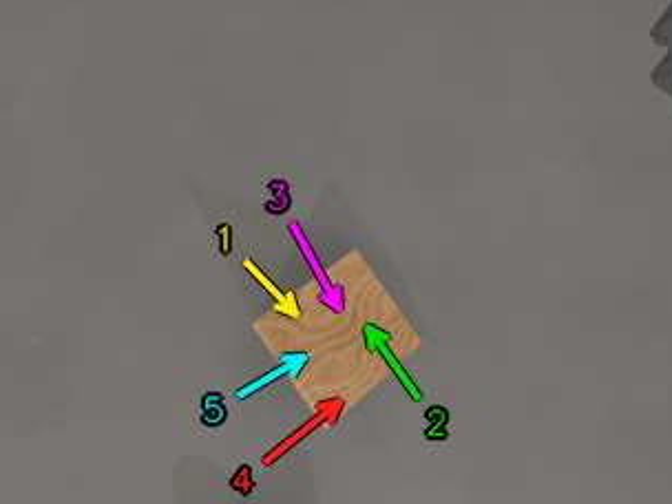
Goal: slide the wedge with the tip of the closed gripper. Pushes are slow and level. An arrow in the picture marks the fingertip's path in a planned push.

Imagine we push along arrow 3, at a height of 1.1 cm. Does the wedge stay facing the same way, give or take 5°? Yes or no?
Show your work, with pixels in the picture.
The push goes from (292, 224) to (338, 307).
In the picture, it goes mostly down.
The center of mass is at (325, 343).
The push's line passes right of the center of mass.
Pushing down, right of the center of mass, turns it clockwise.
Answer: No
